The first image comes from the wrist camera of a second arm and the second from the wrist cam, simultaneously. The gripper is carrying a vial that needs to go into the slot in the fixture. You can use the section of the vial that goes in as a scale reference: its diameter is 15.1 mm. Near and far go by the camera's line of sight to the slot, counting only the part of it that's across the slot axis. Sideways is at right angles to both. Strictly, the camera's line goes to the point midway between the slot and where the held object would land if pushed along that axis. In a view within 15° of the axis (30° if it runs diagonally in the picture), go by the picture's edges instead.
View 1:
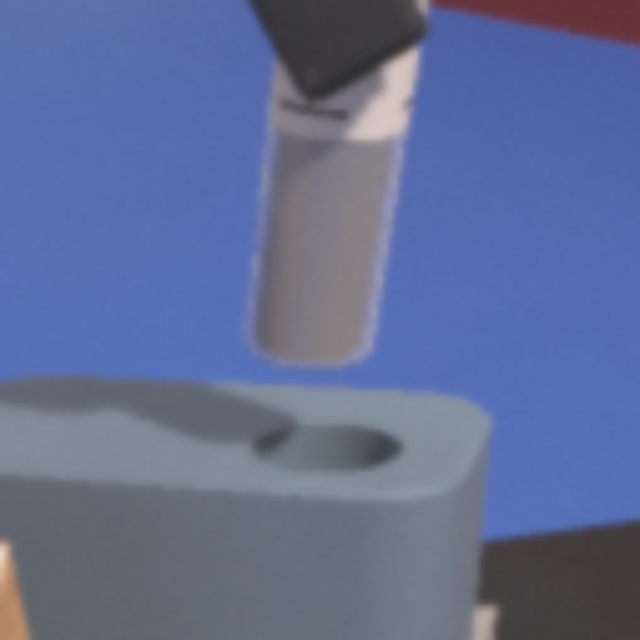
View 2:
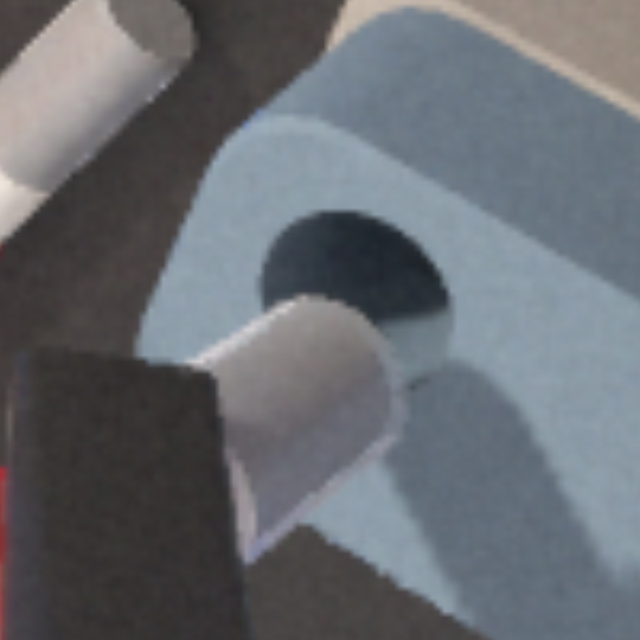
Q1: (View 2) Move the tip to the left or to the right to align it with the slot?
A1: left

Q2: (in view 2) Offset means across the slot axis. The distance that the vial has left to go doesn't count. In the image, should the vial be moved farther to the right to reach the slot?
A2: No

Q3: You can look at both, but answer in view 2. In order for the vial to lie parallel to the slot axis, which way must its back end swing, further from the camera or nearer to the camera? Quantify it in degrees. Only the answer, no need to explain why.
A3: 3.0° further

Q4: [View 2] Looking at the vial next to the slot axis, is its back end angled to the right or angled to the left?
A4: left

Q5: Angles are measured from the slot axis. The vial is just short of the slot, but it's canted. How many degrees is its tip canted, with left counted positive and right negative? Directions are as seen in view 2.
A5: -7.2°
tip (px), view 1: (306, 350)
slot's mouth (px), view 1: (326, 447)
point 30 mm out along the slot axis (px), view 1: (336, 200)
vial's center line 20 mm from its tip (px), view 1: (328, 186)
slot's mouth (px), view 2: (354, 305)
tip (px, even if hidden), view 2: (330, 380)
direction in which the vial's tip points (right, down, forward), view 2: [0.55, -0.24, 0.80]
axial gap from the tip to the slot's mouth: 12.2 mm
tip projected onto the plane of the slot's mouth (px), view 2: (383, 318)
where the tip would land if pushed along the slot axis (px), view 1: (302, 447)

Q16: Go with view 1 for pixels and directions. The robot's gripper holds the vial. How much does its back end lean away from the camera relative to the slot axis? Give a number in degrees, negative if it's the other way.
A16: -5.7

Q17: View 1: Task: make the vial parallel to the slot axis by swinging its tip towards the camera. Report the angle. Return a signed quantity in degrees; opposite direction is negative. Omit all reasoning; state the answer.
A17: 5.7
